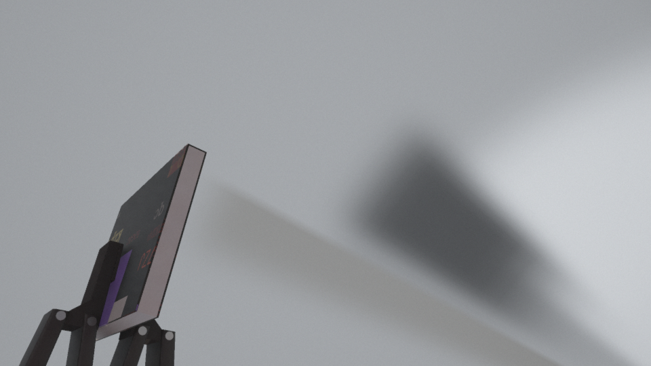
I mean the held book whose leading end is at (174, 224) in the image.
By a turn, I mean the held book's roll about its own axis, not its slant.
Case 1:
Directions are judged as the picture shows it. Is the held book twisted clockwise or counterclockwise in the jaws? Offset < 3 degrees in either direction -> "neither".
clockwise
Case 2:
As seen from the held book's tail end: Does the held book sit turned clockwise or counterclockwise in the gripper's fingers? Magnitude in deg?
4.7 degrees counterclockwise
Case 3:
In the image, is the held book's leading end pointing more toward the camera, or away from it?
toward
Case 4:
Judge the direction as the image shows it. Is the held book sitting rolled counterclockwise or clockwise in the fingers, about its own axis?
clockwise
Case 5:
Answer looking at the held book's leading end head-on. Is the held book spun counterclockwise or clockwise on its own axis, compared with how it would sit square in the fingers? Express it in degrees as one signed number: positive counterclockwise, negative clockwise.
-4.7
